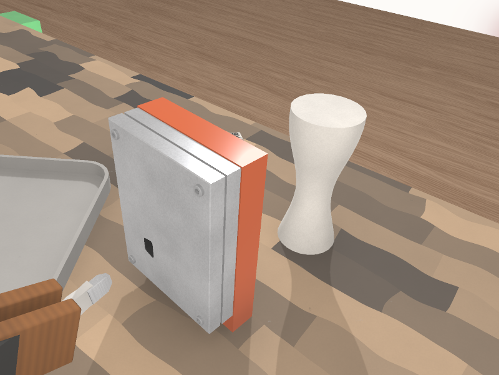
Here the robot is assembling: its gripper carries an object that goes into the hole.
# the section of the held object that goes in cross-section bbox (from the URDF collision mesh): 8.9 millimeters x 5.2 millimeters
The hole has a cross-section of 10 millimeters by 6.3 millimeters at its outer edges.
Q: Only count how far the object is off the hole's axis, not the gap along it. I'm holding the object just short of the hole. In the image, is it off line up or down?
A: down
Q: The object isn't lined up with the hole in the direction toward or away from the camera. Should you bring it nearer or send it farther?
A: Farther
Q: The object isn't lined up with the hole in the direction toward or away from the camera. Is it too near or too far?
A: Too near
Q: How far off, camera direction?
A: 10.9 mm too close to the camera.
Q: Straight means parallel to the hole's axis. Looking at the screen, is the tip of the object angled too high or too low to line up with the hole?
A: Too high
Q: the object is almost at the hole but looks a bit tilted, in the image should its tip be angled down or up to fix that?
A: its tip should be angled down.
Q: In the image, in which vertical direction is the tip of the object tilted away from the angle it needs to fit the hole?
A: Up
